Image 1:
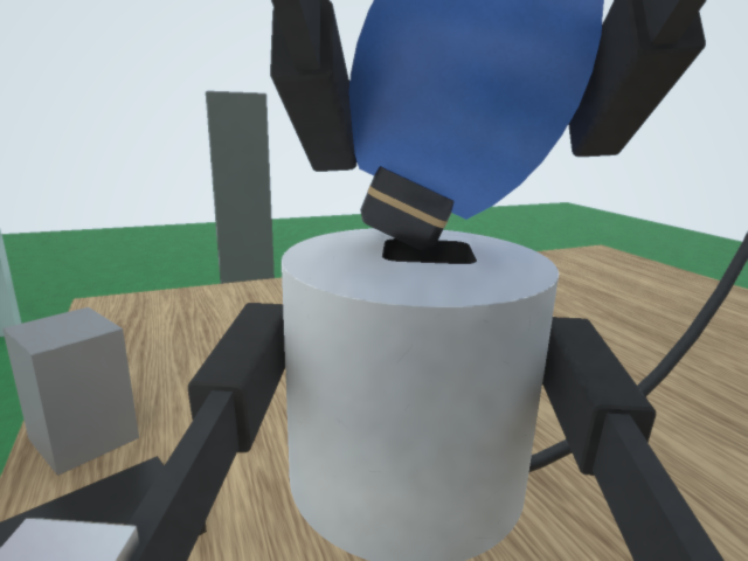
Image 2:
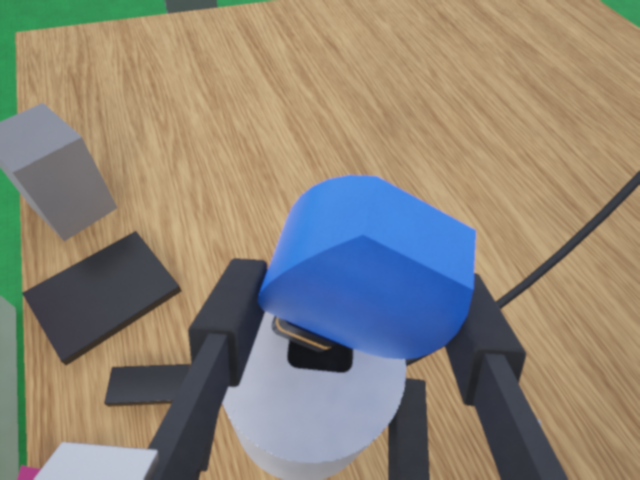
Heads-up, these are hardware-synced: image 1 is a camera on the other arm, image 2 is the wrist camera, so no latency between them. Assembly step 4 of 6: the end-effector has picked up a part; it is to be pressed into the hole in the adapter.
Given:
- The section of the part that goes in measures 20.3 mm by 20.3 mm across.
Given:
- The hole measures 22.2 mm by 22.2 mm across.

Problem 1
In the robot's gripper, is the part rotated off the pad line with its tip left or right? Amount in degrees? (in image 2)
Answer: Left, 26 degrees
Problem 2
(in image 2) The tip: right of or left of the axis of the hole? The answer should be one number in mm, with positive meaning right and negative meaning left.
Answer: -7.7
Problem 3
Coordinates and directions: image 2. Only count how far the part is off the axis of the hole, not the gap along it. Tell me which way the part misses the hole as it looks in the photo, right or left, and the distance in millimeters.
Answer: Left, 7.7 millimeters
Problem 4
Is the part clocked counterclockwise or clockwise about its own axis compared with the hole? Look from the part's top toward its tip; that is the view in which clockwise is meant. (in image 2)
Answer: Clockwise
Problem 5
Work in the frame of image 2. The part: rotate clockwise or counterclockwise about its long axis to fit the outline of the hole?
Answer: Counterclockwise
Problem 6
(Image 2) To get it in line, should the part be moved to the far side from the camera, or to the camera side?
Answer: To the camera side, 5.0 mm.
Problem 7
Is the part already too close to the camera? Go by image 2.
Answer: No
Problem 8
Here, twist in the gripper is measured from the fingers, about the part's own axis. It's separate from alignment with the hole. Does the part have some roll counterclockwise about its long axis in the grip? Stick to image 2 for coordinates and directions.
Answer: No
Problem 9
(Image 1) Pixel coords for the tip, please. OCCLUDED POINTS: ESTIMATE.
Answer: (399, 228)
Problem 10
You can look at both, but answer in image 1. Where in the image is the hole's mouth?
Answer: (427, 250)
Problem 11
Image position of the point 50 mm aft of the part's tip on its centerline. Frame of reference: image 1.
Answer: (491, 25)
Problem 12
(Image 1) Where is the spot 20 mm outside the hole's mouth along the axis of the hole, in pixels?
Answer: (432, 168)
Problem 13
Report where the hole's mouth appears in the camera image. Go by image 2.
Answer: (321, 338)
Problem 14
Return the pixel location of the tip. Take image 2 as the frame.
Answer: (302, 316)
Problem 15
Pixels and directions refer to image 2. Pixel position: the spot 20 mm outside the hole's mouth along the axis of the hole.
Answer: (326, 313)
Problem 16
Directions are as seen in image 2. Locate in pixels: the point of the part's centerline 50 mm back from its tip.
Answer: (381, 261)
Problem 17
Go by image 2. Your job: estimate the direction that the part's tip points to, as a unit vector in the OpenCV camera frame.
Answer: [-0.42, 0.42, 0.80]
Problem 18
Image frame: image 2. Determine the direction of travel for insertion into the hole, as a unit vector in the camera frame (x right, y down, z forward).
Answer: [-0.08, 0.57, 0.82]
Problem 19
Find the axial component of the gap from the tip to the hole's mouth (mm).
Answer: 4.0 mm
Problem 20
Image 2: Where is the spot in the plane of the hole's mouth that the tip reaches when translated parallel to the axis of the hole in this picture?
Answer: (301, 321)
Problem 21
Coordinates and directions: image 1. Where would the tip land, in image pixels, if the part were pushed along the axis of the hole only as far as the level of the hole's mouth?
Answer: (398, 243)
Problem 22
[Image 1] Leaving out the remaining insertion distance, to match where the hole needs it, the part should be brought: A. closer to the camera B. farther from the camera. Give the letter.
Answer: A
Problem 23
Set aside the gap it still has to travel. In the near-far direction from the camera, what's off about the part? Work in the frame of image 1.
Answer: It's too far from the camera.
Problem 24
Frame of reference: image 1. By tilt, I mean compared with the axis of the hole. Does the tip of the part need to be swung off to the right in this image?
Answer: Yes.
